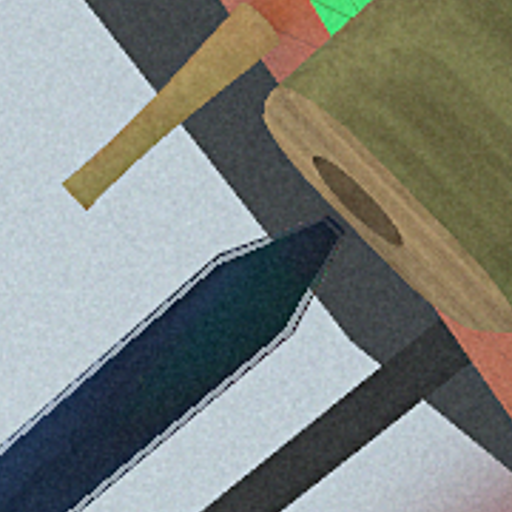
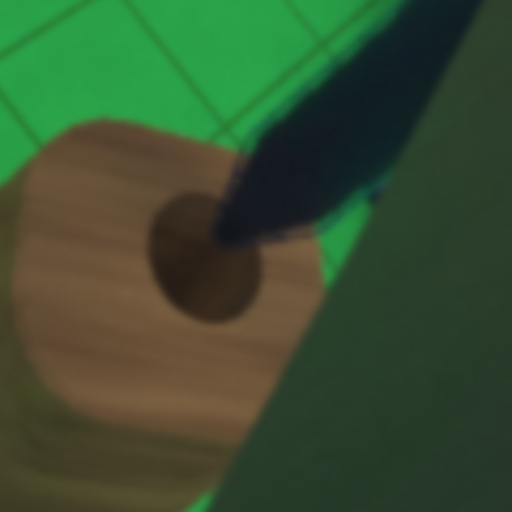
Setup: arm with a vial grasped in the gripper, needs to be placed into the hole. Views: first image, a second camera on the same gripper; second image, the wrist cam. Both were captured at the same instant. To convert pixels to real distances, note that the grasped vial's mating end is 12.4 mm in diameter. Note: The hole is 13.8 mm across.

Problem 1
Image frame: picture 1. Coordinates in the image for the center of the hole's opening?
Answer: (357, 201)

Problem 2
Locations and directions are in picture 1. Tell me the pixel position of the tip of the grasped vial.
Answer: (335, 224)

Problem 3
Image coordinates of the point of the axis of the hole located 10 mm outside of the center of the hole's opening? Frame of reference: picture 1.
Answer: (283, 263)

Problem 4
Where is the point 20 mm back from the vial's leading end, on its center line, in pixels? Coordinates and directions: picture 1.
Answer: (194, 346)

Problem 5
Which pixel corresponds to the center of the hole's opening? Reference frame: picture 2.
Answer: (206, 256)

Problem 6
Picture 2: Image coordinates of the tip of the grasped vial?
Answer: (221, 236)

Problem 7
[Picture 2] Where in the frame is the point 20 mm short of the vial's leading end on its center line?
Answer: (348, 129)

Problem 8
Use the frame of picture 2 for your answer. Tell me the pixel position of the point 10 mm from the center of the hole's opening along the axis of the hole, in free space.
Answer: (267, 204)

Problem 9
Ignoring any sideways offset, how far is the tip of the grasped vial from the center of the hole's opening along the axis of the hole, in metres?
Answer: 0.003 m

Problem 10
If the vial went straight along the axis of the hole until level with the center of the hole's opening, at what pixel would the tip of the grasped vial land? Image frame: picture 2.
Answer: (202, 253)

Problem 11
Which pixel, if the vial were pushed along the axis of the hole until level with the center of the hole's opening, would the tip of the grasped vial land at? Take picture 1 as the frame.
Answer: (359, 204)

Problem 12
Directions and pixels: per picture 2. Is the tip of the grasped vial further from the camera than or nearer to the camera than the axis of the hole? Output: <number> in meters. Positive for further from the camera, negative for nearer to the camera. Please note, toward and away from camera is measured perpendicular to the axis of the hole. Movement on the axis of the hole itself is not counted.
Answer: 0.000

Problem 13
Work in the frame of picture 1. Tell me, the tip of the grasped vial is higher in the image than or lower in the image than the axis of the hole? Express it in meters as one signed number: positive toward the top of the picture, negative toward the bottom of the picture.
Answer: 0.000

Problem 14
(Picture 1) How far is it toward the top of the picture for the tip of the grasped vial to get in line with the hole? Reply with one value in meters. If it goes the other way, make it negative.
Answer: 0.000
